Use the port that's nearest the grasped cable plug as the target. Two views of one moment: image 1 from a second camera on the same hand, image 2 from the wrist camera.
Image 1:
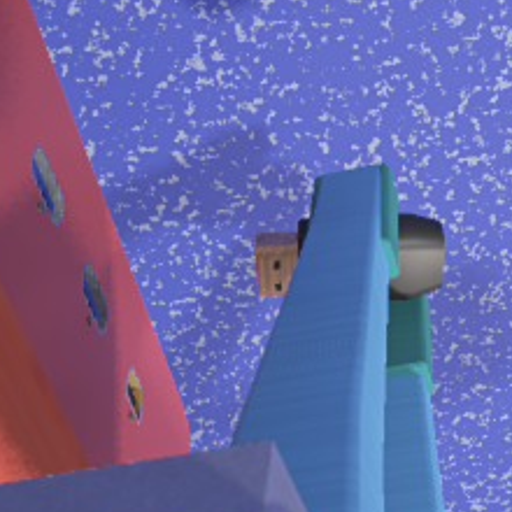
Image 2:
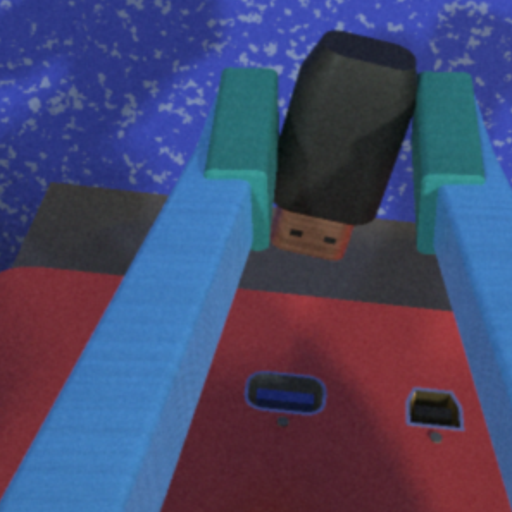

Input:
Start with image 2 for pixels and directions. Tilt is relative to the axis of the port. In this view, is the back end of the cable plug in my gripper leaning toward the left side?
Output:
No

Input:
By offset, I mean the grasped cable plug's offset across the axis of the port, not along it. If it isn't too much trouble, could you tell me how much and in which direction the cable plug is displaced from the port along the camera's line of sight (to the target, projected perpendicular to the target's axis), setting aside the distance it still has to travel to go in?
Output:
1.2 mm away from the camera

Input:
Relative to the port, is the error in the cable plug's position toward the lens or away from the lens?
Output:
Away from the lens

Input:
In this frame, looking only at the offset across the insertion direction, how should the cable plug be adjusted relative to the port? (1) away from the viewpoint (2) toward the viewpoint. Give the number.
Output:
2
